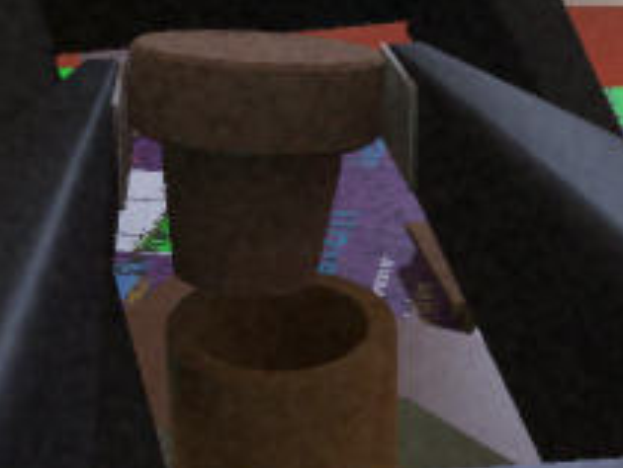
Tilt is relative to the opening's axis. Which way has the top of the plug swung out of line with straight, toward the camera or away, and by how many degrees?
Away from the camera, 7°

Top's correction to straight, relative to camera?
7° toward the camera.

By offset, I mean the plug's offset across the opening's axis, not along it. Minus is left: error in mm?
-6 mm

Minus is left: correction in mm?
6 mm

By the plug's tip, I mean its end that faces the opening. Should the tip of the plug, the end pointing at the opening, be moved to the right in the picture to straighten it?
Yes

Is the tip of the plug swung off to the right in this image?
No.
